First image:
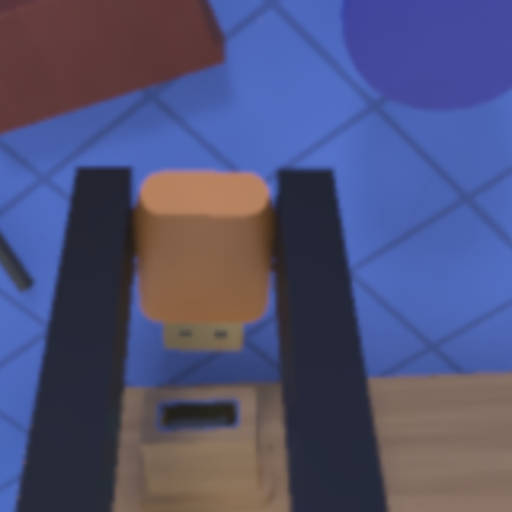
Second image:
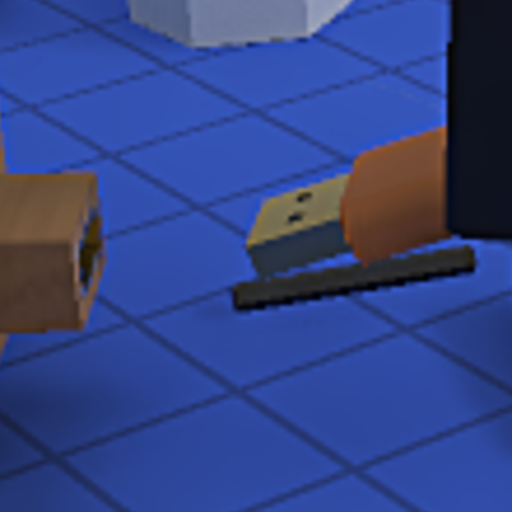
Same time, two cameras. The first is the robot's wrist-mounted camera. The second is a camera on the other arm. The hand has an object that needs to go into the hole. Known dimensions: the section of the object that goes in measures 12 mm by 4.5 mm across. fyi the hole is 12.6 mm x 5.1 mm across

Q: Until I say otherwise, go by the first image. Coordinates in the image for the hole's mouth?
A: (198, 414)

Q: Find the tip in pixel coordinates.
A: (203, 337)

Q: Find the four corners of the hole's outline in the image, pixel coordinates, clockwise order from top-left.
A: (161, 404), (236, 401), (236, 425), (160, 428)

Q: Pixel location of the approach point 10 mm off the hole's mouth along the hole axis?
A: (192, 373)

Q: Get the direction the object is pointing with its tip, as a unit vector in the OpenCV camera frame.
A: [0.00, 0.57, 0.82]

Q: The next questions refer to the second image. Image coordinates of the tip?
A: (261, 239)

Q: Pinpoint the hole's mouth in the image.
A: (89, 250)

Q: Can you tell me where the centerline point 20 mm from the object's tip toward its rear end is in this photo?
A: (426, 188)

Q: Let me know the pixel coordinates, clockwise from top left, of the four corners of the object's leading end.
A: (262, 199), (278, 234), (259, 281), (243, 245)

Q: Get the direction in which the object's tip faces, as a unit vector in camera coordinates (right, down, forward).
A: [-0.93, 0.26, 0.28]

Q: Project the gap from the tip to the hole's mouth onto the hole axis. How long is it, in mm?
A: 20.0 mm

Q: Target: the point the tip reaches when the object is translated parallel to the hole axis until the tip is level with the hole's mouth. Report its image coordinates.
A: (83, 245)

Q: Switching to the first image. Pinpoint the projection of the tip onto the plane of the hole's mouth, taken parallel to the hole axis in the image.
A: (213, 422)

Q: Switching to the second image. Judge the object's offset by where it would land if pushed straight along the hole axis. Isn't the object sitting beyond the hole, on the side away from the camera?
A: No

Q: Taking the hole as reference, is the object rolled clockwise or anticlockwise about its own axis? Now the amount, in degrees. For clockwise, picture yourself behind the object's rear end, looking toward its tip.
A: 0°

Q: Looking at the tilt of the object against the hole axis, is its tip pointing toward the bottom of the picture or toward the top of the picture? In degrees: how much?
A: Down, 15°

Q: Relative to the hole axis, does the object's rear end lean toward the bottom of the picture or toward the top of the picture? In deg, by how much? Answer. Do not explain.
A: Up, 15°

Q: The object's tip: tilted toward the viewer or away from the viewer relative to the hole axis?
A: Away

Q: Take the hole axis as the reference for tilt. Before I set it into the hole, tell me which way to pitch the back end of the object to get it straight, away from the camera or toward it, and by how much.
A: Away from the camera by 13°

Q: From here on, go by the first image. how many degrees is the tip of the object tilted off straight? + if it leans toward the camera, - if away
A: -19°

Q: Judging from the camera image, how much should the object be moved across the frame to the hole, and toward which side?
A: 2.3 mm toward the left

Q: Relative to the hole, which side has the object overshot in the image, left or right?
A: Right
